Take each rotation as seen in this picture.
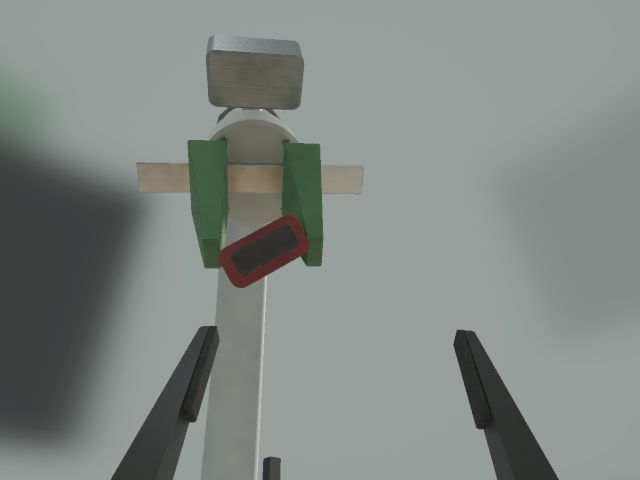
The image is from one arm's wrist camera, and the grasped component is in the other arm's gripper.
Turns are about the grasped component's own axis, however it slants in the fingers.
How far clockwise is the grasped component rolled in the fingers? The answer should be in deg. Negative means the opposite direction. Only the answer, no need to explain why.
-28.2

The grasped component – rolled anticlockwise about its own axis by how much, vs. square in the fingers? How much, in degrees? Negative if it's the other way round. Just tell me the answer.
+28.2
